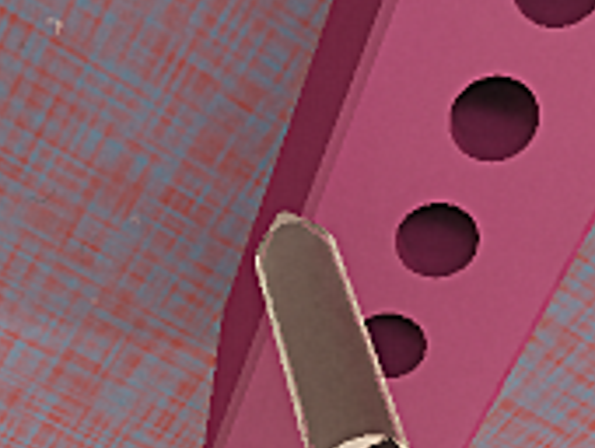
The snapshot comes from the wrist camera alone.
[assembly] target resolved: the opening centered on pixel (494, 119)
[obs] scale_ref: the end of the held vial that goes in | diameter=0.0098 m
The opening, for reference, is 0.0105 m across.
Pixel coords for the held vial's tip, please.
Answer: (284, 221)
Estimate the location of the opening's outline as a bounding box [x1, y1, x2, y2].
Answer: [449, 75, 539, 161]
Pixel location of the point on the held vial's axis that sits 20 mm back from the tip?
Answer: (313, 311)
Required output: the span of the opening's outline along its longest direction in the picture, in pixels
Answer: 92 px
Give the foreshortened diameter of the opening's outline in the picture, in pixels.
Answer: 84 px
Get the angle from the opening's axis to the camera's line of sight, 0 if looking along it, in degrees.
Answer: 26 degrees
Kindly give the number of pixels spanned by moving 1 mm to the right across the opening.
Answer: 8.6
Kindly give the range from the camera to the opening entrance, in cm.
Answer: 16.6 cm
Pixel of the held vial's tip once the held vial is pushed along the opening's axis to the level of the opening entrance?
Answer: (286, 209)
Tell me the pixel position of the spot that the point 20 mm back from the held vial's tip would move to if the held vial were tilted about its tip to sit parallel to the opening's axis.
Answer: (276, 313)
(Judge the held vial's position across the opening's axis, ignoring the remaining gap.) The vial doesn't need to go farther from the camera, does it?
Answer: No, it doesn't.
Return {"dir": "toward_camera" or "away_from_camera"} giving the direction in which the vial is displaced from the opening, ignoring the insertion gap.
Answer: {"dir": "away_from_camera"}
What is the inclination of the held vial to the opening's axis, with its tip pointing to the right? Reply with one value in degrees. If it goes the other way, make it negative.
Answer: -12
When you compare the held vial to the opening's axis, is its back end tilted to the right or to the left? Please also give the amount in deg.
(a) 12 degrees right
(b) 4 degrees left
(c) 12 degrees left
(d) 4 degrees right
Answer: a
